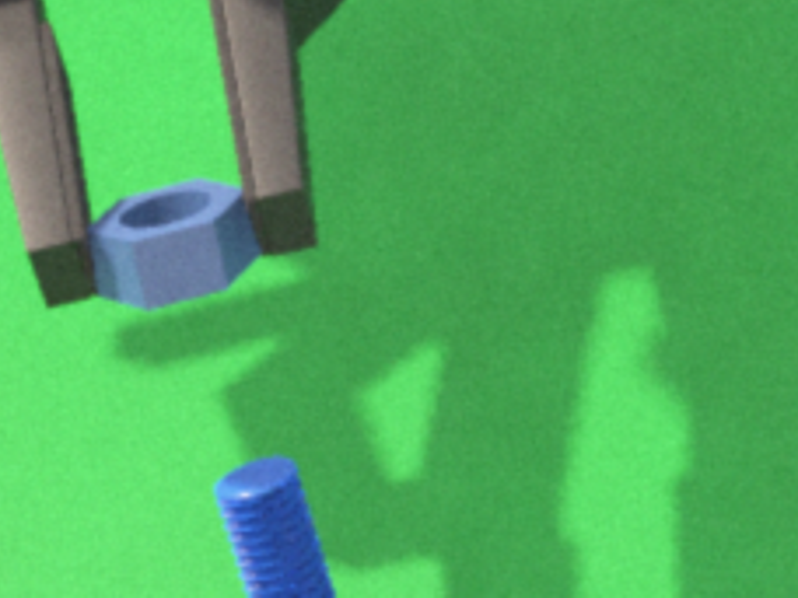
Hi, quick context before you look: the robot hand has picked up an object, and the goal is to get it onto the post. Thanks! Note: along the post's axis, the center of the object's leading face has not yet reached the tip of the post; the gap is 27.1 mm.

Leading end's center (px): [181, 278]
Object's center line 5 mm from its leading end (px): [172, 238]
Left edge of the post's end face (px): [214, 489]
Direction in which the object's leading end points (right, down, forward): [0.17, 0.96, 0.24]
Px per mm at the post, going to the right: 8.9
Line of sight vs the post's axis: 68°
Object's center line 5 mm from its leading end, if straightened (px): [169, 238]
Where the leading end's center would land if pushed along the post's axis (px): [248, 491]
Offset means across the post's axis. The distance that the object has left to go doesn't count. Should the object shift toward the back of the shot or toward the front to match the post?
Toward the back
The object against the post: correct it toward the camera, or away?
away
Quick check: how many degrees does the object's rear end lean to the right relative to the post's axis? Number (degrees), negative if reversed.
+4
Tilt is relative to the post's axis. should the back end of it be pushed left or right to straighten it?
left
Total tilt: 4°
